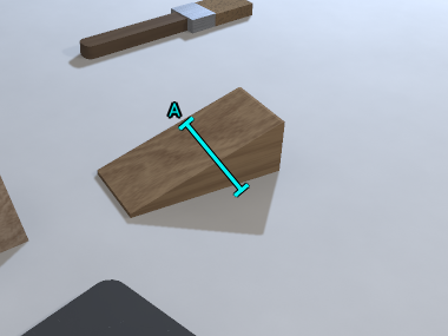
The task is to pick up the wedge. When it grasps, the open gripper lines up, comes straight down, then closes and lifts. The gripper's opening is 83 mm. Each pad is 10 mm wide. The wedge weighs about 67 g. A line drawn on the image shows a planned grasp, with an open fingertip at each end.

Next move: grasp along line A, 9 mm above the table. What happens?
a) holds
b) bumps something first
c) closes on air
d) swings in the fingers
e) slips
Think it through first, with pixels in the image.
Open fingertips: (186, 123) and (241, 190)
Way in: clear.
The fingers overlap it by 19 mm from their tips.
Width at the pads: 51 mm
Once gripped, the pads press on it about 5° from head-on.
Weight: about 67 g
Center of mass: (209, 150), 2 mm horizontally from the middle of where it's gripped
The pads can hold that.
Answer: a
